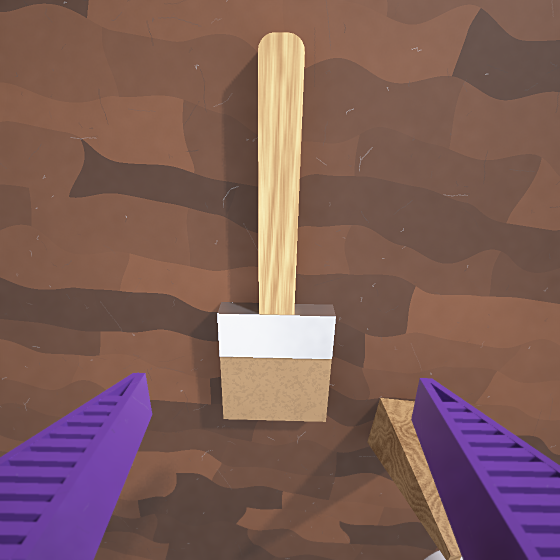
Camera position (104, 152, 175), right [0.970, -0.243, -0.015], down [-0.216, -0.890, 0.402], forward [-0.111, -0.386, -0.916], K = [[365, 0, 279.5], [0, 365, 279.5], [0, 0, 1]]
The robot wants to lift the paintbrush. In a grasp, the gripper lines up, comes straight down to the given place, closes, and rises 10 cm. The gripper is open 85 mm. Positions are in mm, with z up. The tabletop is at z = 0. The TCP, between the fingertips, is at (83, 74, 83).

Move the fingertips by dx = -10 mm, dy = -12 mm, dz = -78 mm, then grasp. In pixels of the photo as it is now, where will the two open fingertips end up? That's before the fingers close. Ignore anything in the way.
(191, 313) and (351, 316)

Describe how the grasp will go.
It's held firmly, and lifts cleanly.

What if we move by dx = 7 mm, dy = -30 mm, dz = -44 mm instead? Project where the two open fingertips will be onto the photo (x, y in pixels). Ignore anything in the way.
(220, 375) and (405, 379)

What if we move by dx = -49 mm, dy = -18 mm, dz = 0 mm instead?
(40, 458) and (280, 463)

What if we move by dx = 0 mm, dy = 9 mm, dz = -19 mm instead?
(157, 338) and (395, 342)

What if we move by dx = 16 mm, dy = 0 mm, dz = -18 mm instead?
(207, 351) and (444, 356)
